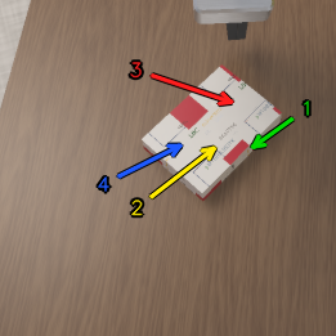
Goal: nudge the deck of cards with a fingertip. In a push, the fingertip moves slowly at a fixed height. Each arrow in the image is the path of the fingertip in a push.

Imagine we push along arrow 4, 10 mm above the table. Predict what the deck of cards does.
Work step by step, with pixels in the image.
The push goes from (119, 176) to (179, 145).
In the image, it goes mostly right.
The center of mass is at (212, 130).
The push's line passes through the center of mass.
Pushing right, through the center of mass, slides it with almost no turn.
Answer: It slides along with almost no turn.
